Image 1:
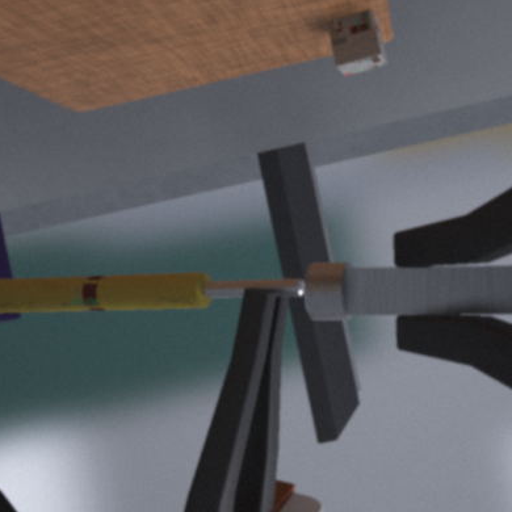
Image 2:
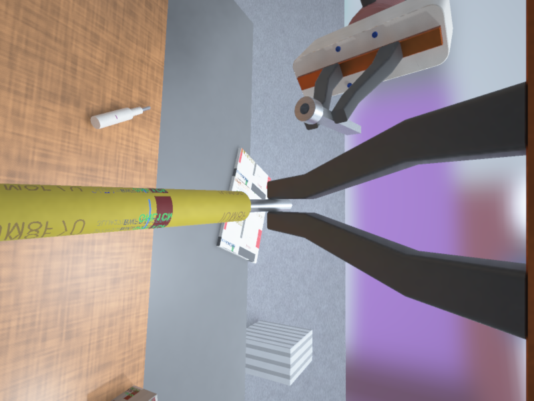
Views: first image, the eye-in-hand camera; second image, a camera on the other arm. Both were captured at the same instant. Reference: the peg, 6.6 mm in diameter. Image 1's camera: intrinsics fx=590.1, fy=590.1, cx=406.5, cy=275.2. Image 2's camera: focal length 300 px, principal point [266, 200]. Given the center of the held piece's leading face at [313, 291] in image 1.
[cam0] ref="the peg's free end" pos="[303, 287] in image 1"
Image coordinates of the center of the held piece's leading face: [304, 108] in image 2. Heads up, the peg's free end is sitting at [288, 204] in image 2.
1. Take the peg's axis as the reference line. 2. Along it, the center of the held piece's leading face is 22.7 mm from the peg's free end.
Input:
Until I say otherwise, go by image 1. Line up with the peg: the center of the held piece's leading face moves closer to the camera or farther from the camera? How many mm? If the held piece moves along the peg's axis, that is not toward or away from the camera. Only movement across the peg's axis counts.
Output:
60.8 mm farther
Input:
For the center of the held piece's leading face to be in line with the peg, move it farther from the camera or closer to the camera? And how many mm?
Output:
60.8 mm farther
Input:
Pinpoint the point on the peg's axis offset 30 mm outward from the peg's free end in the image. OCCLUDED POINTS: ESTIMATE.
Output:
[380, 284]
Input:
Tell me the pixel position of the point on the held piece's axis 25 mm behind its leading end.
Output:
[403, 290]
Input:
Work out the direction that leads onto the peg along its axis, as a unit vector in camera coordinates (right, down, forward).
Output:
[-0.99, 0.03, 0.14]
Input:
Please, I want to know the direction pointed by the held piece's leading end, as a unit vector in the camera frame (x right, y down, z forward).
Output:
[-0.99, 0.01, 0.14]
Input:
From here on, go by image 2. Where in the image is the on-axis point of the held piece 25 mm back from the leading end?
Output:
[323, 117]
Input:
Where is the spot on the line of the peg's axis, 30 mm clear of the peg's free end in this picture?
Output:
[313, 204]
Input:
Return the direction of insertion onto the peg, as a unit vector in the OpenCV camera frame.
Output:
[-0.61, 0.00, -0.79]
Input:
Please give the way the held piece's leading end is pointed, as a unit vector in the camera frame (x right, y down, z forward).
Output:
[-0.62, 0.00, -0.78]
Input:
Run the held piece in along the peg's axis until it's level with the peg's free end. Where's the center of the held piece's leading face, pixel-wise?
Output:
[284, 99]
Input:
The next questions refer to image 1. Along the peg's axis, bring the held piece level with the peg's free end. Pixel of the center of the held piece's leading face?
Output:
[235, 293]
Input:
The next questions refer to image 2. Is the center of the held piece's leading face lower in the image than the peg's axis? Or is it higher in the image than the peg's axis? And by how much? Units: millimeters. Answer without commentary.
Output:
57.8 mm higher
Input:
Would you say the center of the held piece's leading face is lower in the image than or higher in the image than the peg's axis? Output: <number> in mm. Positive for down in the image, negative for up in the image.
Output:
-57.8
